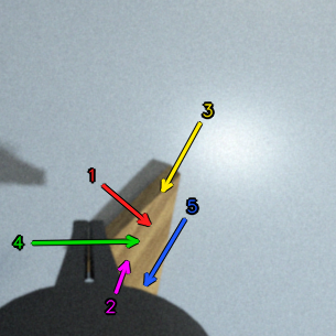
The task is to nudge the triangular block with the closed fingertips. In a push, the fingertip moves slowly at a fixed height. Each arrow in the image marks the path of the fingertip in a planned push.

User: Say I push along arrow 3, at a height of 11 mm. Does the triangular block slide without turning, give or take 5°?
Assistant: Yes.
